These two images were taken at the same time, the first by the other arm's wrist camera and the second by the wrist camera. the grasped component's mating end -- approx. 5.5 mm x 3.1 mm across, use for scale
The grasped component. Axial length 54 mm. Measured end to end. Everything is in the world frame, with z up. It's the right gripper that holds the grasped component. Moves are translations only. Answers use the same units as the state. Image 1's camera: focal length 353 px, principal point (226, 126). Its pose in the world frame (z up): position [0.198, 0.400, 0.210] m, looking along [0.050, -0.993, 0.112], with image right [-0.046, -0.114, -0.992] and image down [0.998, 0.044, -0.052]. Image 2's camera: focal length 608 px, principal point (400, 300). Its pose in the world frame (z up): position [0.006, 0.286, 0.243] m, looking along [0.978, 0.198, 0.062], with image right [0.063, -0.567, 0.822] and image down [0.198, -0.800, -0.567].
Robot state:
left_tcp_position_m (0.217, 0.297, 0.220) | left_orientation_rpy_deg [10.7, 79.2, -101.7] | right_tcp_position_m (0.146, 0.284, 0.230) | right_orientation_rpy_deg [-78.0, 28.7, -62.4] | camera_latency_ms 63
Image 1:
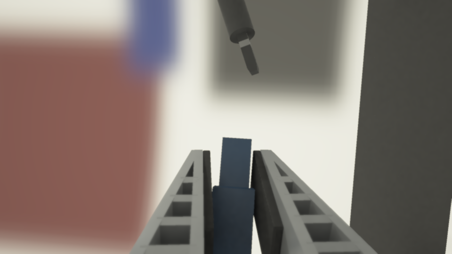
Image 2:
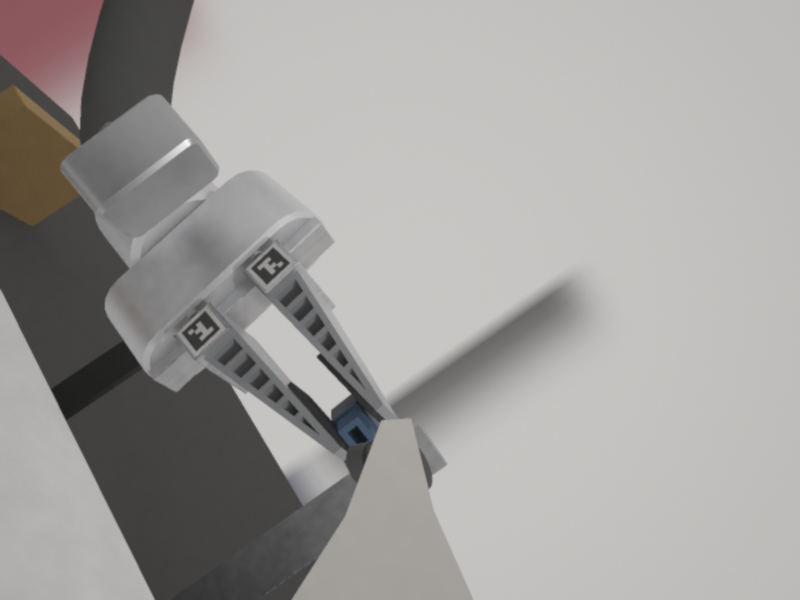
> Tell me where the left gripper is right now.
(0.217, 0.297, 0.220)
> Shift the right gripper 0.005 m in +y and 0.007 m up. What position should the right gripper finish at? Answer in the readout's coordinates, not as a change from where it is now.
(0.146, 0.289, 0.237)
